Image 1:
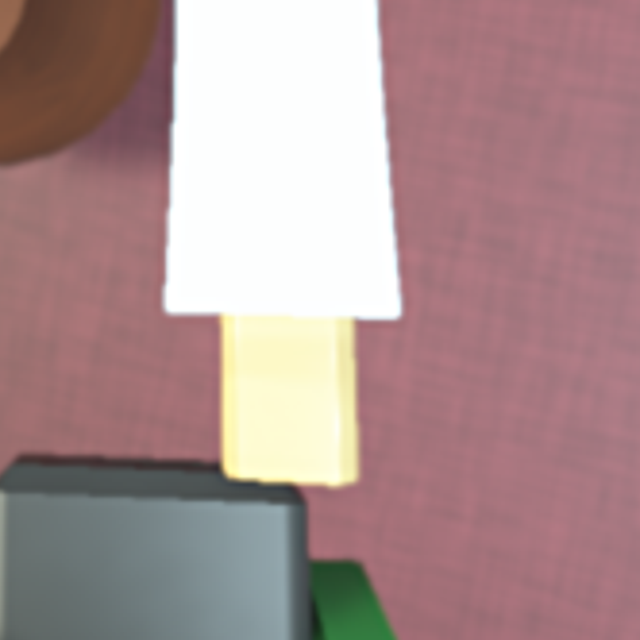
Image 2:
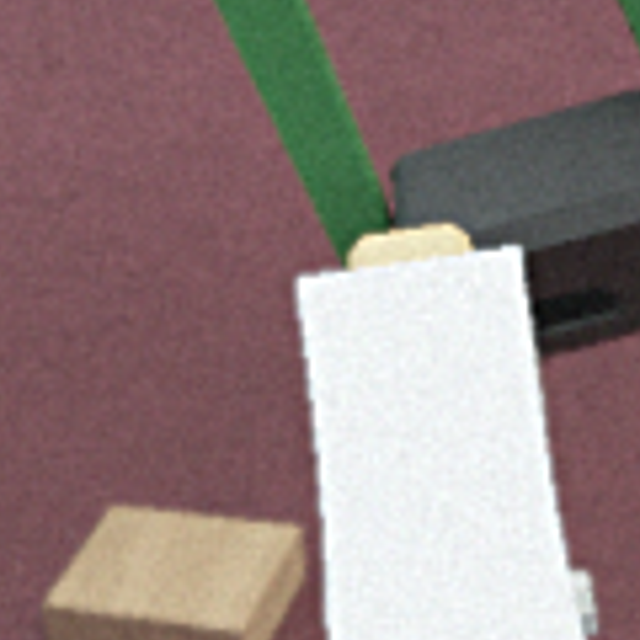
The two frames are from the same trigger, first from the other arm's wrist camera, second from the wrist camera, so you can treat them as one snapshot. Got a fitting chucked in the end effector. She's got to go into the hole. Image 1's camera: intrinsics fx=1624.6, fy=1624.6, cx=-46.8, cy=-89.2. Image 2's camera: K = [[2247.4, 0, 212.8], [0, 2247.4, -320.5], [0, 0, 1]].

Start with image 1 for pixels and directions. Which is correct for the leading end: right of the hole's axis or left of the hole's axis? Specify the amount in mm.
right, 9.9 mm
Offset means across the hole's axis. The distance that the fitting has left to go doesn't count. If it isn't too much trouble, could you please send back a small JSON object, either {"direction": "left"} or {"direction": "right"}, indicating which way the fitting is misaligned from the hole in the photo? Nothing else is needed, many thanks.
{"direction": "right"}
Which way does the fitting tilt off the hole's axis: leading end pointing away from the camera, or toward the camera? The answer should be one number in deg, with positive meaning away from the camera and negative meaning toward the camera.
+1
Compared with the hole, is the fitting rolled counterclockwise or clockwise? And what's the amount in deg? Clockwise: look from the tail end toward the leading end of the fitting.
clockwise, 8°
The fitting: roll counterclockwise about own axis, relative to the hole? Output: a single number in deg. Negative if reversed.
-8
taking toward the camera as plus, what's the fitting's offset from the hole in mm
+10.8 mm
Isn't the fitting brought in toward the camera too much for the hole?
Yes
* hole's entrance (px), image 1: [166, 462]
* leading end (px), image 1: [289, 479]
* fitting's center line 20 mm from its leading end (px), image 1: [284, 218]
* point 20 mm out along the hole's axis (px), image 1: [165, 223]
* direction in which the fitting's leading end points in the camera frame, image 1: [-0.02, 0.98, -0.21]
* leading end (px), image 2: [407, 237]
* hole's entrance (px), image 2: [553, 315]
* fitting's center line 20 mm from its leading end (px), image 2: [424, 377]
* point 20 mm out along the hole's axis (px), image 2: [588, 465]
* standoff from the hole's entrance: 0.2 mm
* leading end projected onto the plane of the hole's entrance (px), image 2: [407, 236]
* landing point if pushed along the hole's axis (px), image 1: [289, 481]
